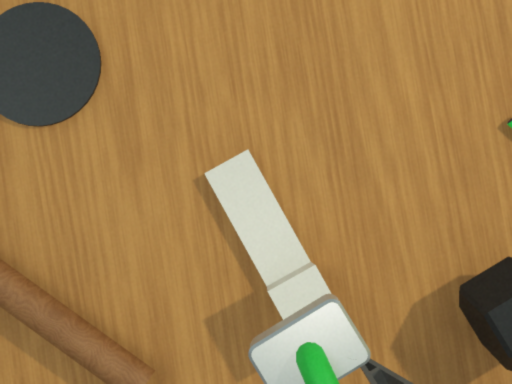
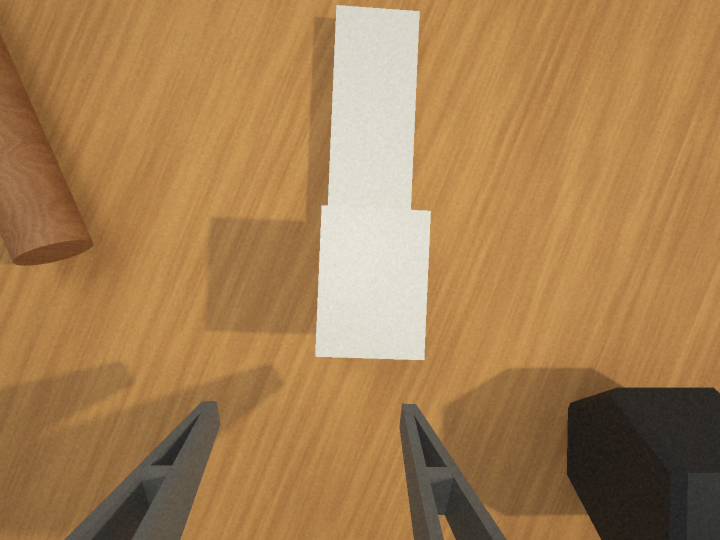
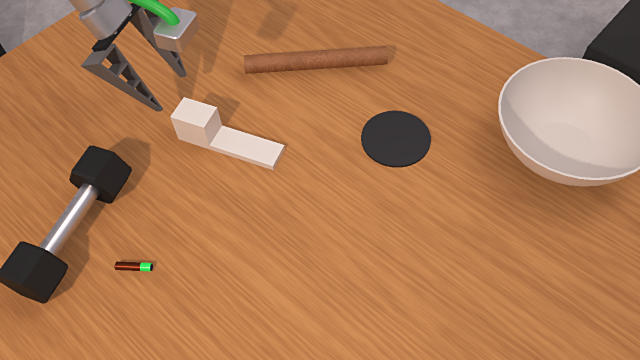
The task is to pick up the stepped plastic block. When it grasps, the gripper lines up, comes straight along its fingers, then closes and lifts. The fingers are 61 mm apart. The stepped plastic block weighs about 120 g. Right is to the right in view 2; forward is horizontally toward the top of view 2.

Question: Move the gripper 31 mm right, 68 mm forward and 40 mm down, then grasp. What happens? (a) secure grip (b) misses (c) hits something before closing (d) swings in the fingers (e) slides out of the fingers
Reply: a
